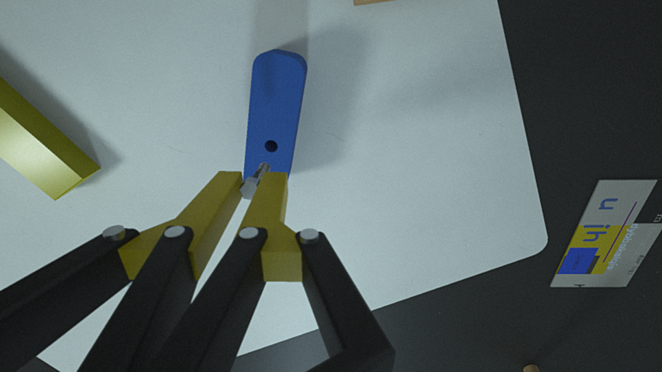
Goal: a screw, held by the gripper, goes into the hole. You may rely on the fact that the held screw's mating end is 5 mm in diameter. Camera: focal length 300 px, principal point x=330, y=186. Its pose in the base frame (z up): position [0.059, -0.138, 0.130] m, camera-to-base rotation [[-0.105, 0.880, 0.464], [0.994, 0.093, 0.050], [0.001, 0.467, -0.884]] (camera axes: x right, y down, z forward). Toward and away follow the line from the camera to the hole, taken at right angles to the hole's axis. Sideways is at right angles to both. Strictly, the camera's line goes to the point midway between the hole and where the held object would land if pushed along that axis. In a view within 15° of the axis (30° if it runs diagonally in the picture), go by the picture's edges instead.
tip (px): x=265, y=167
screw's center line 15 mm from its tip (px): x=255, y=182
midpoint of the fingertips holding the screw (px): x=253, y=183
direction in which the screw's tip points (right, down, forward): [0.06, -0.47, 0.88]
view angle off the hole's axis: 23.0°
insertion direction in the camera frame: [0.00, -0.47, 0.88]
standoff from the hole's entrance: 15.7 mm
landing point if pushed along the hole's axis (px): x=271, y=153
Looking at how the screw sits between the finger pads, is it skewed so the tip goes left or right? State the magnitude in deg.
3.6° right
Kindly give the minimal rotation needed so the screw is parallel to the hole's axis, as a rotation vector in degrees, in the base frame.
[-4, 0, 0]
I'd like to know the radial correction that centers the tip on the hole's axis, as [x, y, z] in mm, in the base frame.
[-3.8, -0.2, 0.0]
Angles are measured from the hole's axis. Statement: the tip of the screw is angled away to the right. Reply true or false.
true
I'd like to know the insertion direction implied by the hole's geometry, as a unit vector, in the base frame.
[0.00, 0.00, -1.00]
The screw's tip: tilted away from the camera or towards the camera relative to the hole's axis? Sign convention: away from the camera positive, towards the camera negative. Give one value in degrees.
-1.8
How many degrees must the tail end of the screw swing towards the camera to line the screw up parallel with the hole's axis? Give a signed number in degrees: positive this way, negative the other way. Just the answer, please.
+1.8
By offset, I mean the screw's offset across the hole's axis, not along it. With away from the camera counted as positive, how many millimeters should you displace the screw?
-3.4 mm
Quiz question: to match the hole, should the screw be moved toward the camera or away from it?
Toward it
